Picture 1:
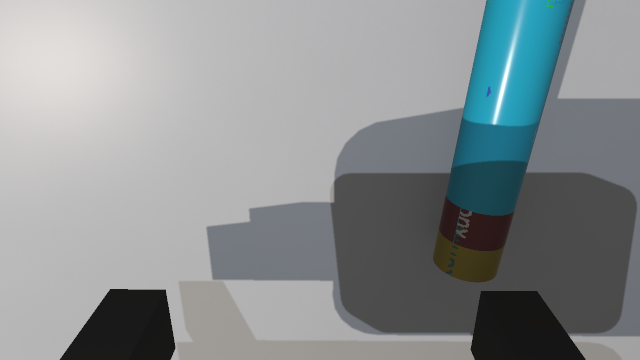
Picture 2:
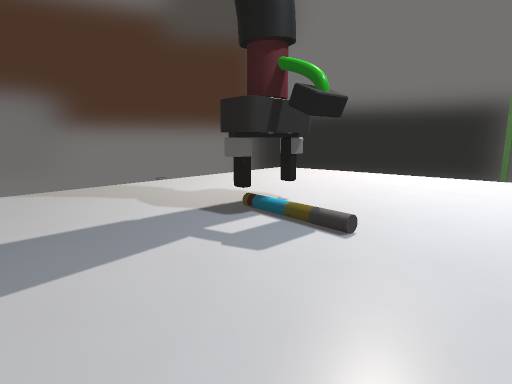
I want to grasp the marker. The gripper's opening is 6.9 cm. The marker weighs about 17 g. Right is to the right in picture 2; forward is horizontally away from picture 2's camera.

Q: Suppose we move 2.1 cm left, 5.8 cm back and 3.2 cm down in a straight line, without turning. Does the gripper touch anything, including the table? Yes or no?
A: Yes
